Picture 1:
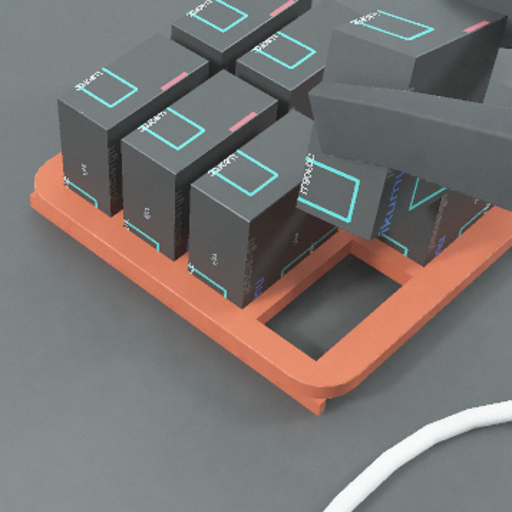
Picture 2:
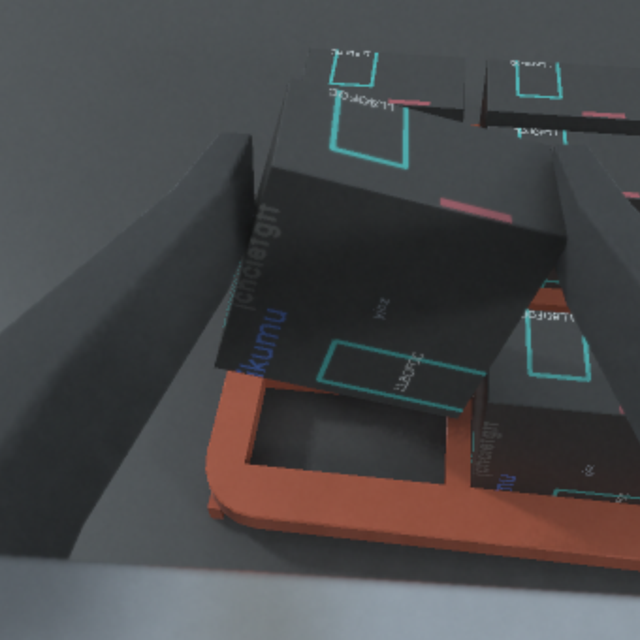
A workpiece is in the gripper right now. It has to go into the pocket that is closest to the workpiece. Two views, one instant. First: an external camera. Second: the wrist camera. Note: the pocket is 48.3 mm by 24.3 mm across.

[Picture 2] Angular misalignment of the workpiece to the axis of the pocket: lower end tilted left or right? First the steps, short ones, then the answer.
Lower end at [341, 344]
50 mm back along its center line: [421, 159]
If it were straight, that would be at [334, 168]
The difference has a component of 89.0 px right
At about 6.22 px/mm, that's 89.0 / 6.22 = 14.3 mm
Its tail end leans asin(14.3 / 50) = 17° that way, so its lower end points left
=> left
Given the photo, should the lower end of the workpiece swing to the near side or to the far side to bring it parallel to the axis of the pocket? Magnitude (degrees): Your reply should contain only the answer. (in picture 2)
far side, 4°
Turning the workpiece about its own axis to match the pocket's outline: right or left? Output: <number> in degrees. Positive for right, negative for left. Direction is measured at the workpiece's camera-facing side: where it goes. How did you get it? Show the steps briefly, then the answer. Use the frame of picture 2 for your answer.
Across its lower end, its midline runs from [224, 318] to [454, 369]
Matched to the pocket, that would run from [226, 314] to [454, 373]
So it's rolled about 3° right
=> -3
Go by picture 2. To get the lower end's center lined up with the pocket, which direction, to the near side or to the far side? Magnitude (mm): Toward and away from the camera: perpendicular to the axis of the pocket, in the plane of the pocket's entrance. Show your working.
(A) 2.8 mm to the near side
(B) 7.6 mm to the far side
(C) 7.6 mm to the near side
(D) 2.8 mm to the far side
Picture 2: lower end at [341, 344], pocket at [349, 426]
Picture 1: lower end at [378, 197], pocket at [335, 297]
Let g be the gap along the axis, d the offset away from picture 2's camera, and s the offset to the right in picture 2
s ≈ -1.1 mm
In picture 2 it looks 15.7 mm out along the axis: 0.46 g + 0.89 d = 15.7
In picture 1 it looks 29.8 mm out along the axis: 0.67 g + 0.28 d + 0.69 s = 29.8
Solving: g = 48.8 mm, d = -7.6 mm
=> B
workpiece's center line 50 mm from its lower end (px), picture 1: [422, 26]
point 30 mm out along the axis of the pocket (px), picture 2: [347, 361]
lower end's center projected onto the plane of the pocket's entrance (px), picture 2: [346, 457]
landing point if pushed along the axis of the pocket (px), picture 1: [355, 310]
